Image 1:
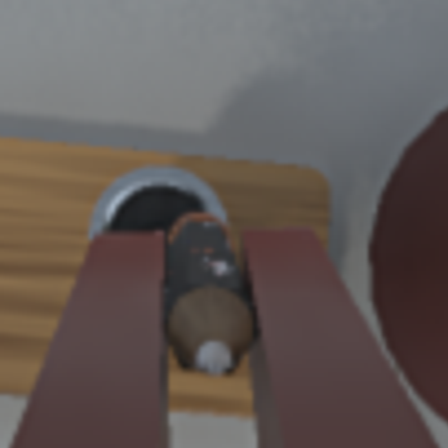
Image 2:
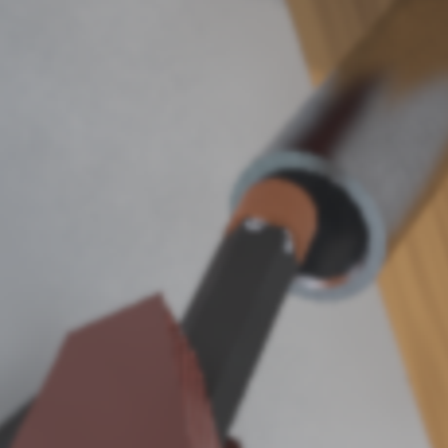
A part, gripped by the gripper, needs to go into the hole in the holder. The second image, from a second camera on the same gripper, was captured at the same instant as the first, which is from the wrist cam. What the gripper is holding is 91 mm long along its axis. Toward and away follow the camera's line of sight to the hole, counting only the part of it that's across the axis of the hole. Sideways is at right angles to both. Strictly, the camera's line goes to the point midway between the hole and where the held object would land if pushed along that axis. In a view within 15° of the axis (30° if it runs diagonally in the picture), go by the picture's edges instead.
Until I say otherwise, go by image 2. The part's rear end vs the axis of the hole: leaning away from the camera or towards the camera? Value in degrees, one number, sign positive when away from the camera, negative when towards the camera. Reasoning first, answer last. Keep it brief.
Leading end at (278,212)
30 mm back along its center line: (208,364)
If it were straight, that would be at (137,383)
The difference has a component of 52.3 px towards the camera
At about 8.27 px/mm, that's 52.3 / 8.27 = 6.3 mm
Its rear end leans asin(6.3 / 30) = 12° that way, so its leading end points away from the camera
Final answer: -12

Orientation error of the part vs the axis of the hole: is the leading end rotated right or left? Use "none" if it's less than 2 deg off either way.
left

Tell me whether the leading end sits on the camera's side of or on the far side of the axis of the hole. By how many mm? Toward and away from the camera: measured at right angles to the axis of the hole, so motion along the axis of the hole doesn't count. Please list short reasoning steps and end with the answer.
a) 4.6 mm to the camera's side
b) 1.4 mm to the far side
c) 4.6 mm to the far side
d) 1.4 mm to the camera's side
Leading end at (278,212), hole at (306,228)
Gap along the axis ≈ 6.4 mm
Pushed straight in, it lands at (305,180)
Its miss has a component of 36.4 px towards the camera
Scale that way ≈ 7.88 px/mm
Offset = 36.4 / 7.88 = 4.6 mm
Final answer: a

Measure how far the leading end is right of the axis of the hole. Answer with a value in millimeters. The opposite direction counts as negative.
-3.2

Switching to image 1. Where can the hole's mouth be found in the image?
(158,233)

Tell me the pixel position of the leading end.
(200,243)

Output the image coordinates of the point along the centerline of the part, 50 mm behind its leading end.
(206,294)

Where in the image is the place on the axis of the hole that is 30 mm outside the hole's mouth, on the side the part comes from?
(152,189)

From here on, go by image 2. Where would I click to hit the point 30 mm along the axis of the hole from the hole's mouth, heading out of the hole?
(174,393)

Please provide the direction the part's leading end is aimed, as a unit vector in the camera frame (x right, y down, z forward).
[0.24, -0.55, 0.80]

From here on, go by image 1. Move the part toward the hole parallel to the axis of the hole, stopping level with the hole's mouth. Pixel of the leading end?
(200,251)

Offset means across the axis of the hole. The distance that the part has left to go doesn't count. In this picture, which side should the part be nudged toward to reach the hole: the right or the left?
It should be nudged toward the left.

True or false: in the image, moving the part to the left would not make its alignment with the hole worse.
True
